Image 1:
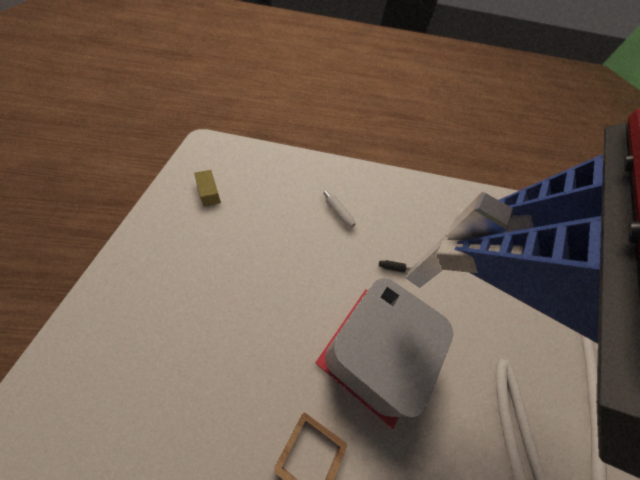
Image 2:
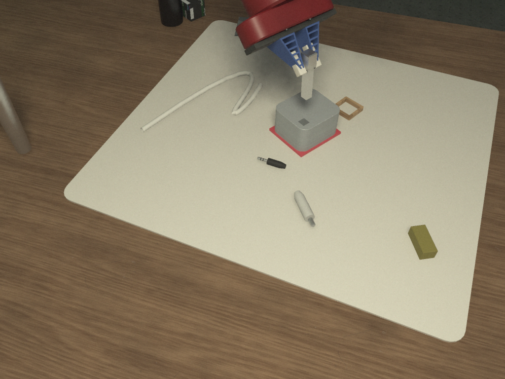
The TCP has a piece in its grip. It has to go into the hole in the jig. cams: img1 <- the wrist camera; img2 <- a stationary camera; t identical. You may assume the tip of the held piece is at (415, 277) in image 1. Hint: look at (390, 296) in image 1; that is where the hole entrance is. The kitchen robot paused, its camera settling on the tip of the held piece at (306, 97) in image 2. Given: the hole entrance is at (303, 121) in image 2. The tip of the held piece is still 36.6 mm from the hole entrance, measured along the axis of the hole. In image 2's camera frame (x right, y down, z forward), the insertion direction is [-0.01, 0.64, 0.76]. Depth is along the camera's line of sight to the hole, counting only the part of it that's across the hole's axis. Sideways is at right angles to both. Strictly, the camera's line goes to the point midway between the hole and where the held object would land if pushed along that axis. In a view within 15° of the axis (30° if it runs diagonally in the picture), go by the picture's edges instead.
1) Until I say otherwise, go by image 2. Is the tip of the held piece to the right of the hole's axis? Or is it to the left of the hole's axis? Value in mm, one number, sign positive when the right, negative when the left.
-0.5
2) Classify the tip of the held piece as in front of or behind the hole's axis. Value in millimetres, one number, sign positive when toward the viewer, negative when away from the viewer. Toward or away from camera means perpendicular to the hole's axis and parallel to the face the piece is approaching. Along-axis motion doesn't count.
-2.9
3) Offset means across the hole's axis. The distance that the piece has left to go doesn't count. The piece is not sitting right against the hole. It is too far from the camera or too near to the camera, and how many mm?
Too far from the camera, by 2.9 mm.
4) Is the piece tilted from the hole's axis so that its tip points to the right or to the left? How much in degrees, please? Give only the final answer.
right, 3 deg
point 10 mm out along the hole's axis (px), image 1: (395, 290)
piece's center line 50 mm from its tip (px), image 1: (474, 226)
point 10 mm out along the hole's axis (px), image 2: (304, 115)
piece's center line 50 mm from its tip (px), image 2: (308, 61)
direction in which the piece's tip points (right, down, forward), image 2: [0.04, 0.66, 0.75]
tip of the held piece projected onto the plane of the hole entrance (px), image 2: (303, 120)
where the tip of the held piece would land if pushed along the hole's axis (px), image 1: (391, 300)
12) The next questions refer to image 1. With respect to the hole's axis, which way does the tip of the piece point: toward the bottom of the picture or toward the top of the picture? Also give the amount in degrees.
up, 2 deg
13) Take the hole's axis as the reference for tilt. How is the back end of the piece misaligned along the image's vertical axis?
Tilted down
